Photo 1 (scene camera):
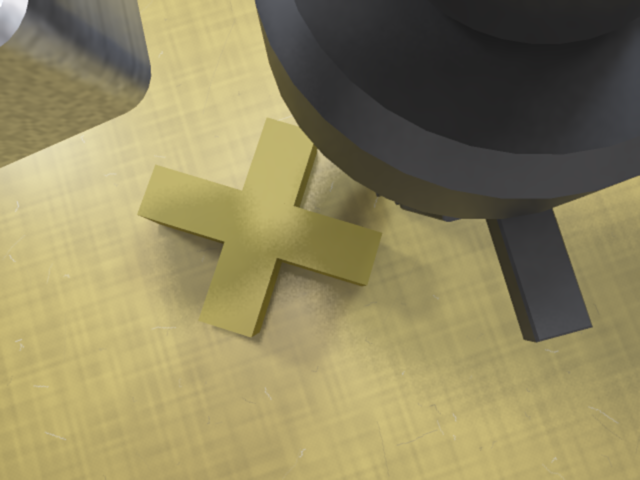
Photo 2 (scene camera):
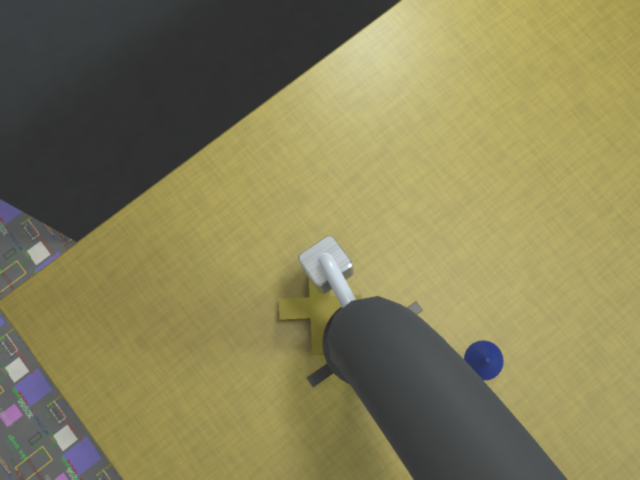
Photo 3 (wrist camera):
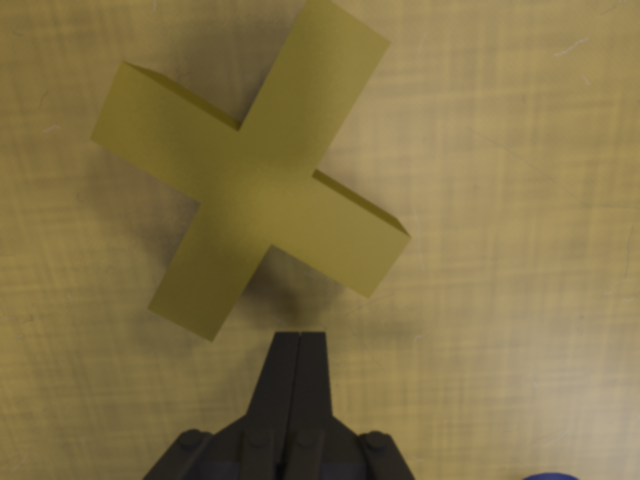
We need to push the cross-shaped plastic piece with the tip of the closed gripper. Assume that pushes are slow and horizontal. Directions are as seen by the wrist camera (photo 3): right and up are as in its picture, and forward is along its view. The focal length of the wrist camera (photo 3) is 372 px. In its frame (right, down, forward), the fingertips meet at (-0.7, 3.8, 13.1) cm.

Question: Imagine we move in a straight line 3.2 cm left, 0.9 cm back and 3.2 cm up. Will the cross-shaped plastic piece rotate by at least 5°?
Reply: Yes.

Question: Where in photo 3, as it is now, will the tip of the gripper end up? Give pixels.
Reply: (202, 260)

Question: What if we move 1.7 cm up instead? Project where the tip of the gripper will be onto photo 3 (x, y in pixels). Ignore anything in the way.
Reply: (300, 299)

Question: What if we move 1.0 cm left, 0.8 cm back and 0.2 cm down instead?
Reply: (268, 364)

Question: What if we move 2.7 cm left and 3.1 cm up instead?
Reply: (222, 260)

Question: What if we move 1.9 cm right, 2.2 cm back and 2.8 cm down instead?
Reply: (360, 468)
